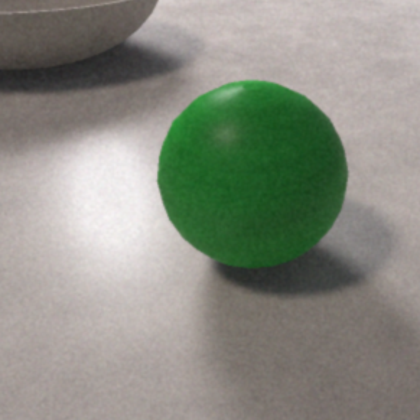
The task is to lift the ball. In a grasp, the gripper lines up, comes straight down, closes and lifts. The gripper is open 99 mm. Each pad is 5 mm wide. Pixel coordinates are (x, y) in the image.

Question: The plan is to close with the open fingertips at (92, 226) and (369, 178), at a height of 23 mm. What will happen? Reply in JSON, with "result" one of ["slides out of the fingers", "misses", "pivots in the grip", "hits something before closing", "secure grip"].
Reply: {"result": "secure grip"}
